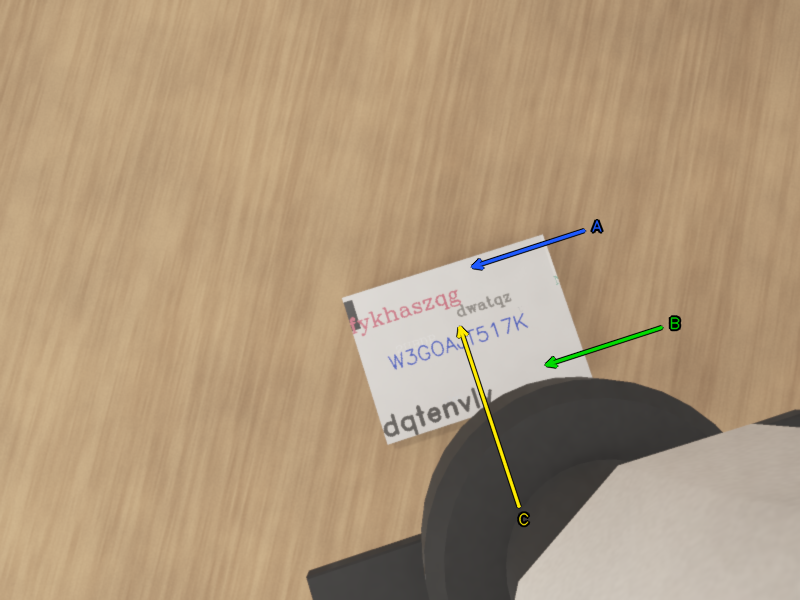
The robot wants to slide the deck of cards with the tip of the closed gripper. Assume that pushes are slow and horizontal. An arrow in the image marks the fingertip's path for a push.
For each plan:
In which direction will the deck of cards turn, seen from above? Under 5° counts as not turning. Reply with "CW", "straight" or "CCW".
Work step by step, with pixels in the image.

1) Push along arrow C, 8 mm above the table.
Center of mass: [464, 338]
Path: [518, 506] to [460, 327]
The line of the push goes through the center of mass.
That leaves almost no lever to turn it.
Answer: straight
